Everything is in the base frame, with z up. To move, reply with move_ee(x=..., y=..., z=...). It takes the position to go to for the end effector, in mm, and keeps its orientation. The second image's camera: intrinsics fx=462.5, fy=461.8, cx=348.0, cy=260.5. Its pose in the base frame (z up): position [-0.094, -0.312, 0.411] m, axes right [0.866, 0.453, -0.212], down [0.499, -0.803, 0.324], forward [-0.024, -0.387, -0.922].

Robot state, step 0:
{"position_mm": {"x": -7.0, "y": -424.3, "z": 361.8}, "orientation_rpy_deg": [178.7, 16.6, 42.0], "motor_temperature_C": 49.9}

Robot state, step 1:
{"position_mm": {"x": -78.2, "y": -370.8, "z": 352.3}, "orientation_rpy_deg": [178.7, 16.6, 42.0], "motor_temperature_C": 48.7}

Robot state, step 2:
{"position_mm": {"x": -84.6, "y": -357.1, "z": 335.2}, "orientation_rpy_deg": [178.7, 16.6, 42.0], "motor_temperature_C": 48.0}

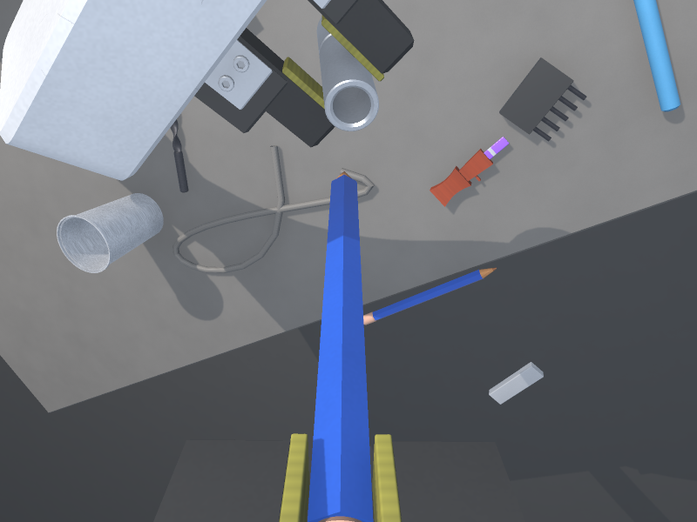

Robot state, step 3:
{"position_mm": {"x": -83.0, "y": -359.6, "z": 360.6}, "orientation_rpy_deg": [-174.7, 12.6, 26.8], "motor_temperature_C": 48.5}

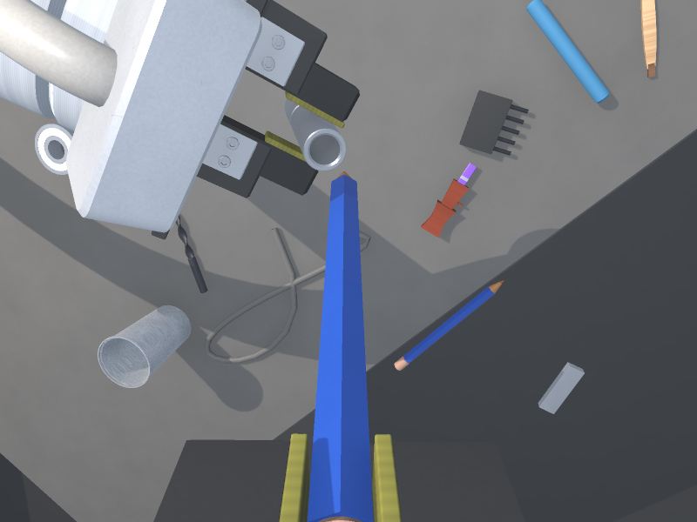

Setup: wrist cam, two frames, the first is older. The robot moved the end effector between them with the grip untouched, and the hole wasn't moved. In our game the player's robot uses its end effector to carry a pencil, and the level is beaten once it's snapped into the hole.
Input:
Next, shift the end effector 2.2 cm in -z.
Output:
move_ee(x=-83.0, y=-359.6, z=338.6)

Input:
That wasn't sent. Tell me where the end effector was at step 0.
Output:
{"x": -7.0, "y": -424.3, "z": 361.8}

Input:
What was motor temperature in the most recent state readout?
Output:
48.5 C

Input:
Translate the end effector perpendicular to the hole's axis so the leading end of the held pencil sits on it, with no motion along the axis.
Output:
move_ee(x=-84.6, y=-360.7, z=361.5)
